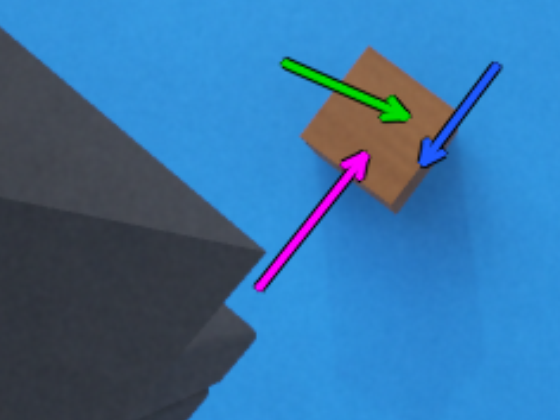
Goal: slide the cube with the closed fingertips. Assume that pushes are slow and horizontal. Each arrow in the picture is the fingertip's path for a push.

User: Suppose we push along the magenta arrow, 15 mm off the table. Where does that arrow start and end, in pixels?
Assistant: From (259, 287) to (363, 156)

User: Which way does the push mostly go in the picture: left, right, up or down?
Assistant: up

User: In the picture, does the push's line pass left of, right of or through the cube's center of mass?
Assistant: Through it

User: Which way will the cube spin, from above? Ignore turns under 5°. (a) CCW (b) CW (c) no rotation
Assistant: c
